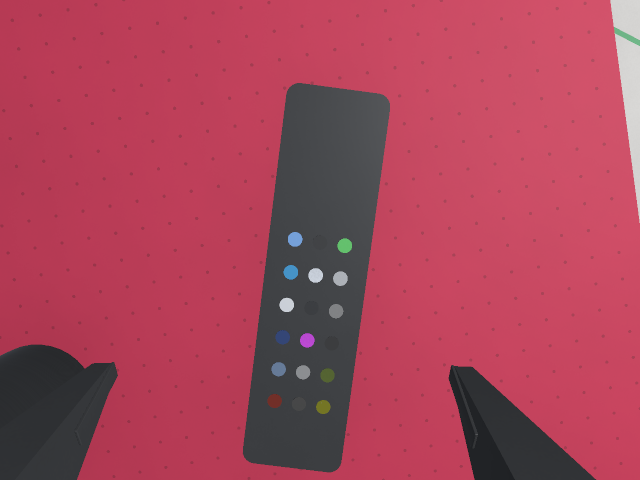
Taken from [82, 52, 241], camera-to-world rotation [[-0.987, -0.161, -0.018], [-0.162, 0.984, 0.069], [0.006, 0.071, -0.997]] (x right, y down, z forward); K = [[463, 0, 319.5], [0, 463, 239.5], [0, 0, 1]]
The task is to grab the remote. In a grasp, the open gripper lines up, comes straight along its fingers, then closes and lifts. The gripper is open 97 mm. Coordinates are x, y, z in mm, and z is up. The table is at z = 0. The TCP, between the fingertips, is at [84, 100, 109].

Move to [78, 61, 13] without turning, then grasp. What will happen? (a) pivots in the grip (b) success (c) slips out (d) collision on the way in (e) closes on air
b
